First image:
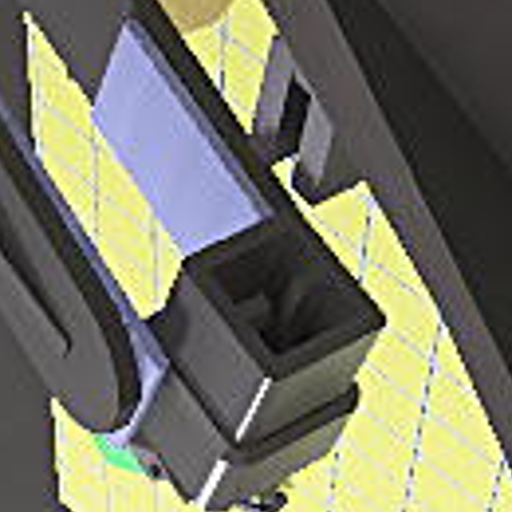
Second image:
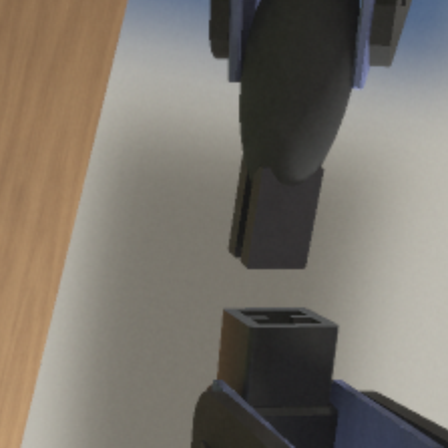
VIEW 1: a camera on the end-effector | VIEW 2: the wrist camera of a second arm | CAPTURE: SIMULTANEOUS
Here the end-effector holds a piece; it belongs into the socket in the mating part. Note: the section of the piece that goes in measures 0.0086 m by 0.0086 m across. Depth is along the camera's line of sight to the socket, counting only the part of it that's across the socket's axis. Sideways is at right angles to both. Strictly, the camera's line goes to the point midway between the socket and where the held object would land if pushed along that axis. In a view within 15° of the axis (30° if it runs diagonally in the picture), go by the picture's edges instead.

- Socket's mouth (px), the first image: (283, 291)
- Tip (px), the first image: (315, 158)
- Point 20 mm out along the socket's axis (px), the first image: (346, 167)
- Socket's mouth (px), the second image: (279, 316)
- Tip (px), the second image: (265, 260)
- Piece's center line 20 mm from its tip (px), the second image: (289, 120)
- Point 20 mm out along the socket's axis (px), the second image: (293, 184)
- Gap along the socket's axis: 9.7 mm
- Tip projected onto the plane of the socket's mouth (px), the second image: (259, 326)
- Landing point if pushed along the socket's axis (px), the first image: (287, 217)

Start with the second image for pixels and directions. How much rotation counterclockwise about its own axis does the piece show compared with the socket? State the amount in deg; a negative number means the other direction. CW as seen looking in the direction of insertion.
1

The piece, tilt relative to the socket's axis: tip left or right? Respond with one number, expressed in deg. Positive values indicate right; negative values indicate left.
-4

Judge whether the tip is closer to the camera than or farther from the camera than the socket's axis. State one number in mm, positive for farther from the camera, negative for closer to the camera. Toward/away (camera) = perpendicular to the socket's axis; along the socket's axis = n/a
-7.5

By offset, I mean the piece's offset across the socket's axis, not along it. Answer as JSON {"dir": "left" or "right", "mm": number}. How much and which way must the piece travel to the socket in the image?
{"dir": "right", "mm": 2.8}

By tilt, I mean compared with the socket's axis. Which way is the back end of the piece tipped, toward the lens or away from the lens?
Toward the lens

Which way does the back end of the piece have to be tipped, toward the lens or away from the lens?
Away from the lens
